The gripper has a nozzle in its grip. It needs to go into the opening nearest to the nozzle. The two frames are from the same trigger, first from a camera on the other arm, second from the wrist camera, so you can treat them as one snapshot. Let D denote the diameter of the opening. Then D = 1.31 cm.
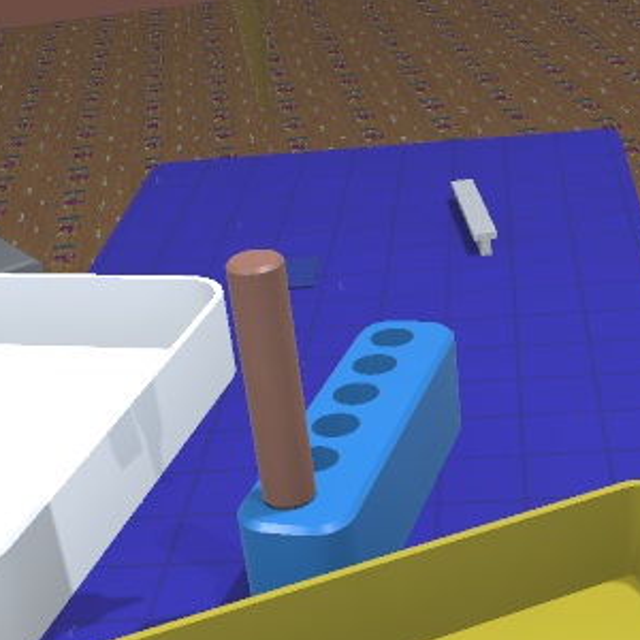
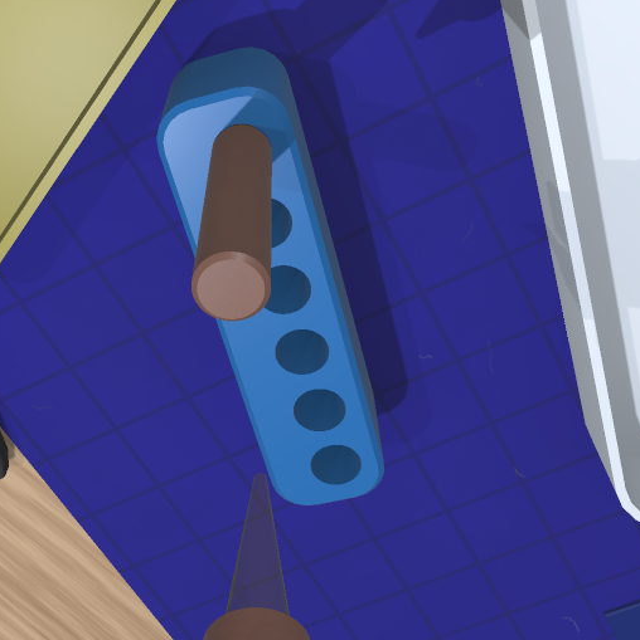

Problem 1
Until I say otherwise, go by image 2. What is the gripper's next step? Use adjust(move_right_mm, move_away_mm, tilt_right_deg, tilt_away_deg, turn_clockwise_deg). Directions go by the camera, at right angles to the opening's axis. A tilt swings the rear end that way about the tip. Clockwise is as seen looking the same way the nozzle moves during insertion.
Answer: adjust(-0.4, -0.3, 0, 0, 0)
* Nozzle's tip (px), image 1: x=265, y=117
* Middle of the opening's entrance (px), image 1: x=313, y=459
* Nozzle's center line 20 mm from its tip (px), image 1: x=253, y=25
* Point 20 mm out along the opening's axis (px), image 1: x=304, y=389
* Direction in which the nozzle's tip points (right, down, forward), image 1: [0.10, 0.86, 0.51]
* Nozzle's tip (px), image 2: x=260, y=477
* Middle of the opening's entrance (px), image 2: x=263, y=223
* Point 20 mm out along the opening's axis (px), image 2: x=262, y=264
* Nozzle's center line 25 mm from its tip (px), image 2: x=257, y=605
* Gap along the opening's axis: 87.8 mm
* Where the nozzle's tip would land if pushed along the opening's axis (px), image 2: x=265, y=224
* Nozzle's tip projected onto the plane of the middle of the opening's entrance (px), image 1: x=313, y=458
